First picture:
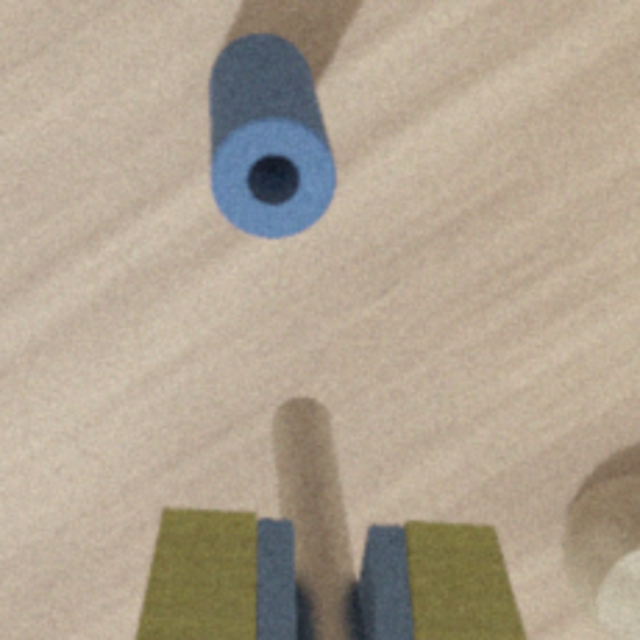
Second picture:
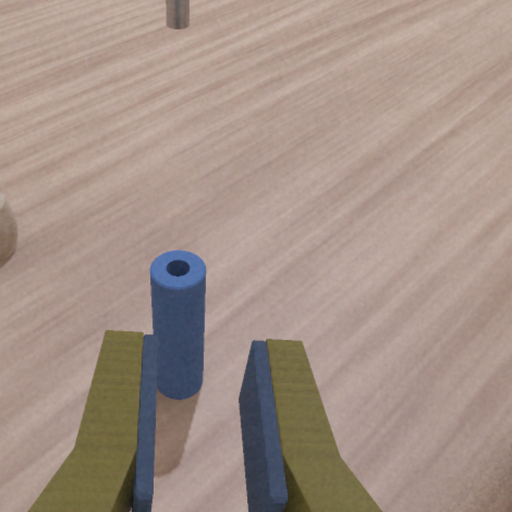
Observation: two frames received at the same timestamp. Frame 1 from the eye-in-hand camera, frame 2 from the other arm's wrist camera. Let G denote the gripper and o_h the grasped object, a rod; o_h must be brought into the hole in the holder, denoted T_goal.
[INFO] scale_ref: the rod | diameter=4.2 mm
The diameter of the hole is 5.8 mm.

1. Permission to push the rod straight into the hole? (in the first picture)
Yes. It's lined up and straight, so guide it straight in.
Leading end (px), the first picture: (301, 423)
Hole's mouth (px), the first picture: (273, 179)
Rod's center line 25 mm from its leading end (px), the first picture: (323, 610)
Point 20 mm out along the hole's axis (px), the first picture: (281, 239)
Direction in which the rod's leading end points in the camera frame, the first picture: [-0.09, -0.33, 0.94]
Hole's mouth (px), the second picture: (178, 268)
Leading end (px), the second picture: (177, 24)
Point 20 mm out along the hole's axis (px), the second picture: (177, 203)
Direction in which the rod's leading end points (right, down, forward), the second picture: [-0.04, 0.76, 0.65]
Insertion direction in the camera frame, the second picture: [-0.03, 0.76, 0.65]
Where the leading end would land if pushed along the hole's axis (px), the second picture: (179, 268)
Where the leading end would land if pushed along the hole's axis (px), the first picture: (270, 177)
